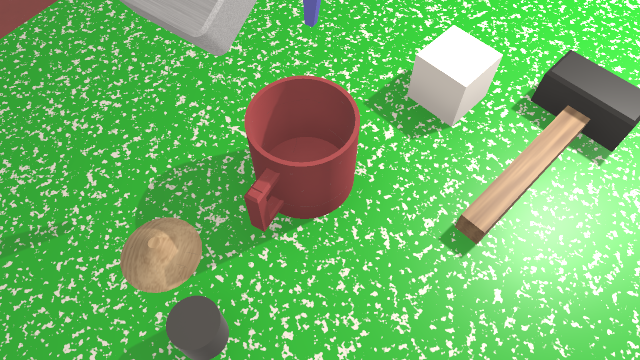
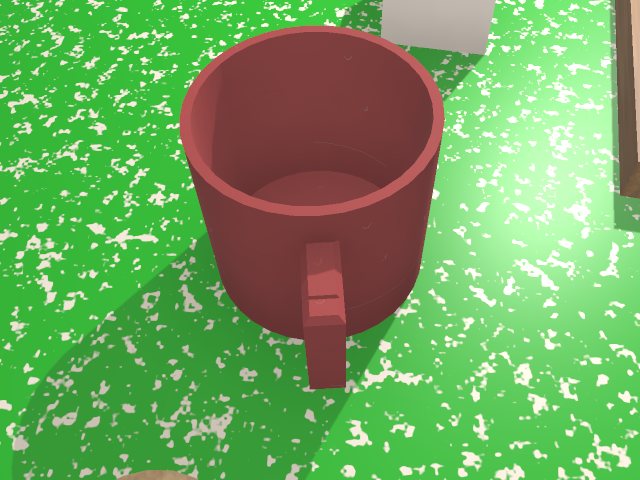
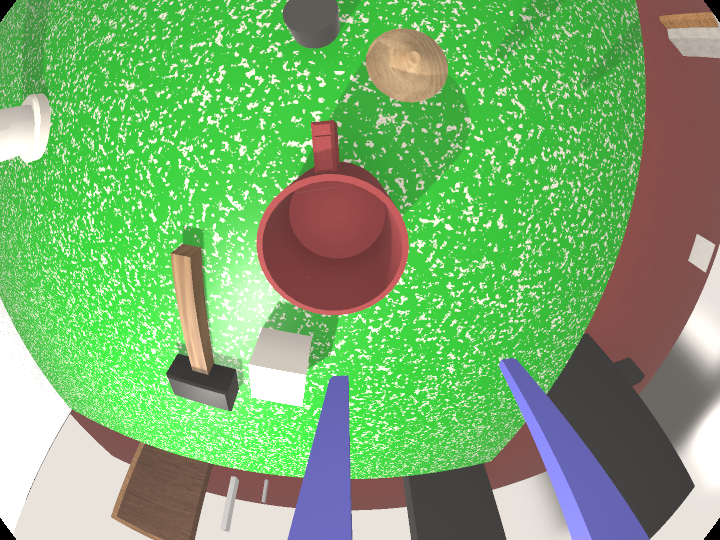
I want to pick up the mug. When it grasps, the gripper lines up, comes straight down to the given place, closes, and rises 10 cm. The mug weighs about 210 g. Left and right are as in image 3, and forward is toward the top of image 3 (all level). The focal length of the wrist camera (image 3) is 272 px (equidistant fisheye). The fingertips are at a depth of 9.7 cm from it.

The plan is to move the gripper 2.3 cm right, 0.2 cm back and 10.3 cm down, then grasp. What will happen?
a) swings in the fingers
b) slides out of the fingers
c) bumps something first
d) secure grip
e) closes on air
c

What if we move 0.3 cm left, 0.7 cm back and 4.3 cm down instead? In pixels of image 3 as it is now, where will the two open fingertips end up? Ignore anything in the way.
(341, 322) and (458, 315)

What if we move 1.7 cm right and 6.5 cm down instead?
(377, 288) and (478, 283)
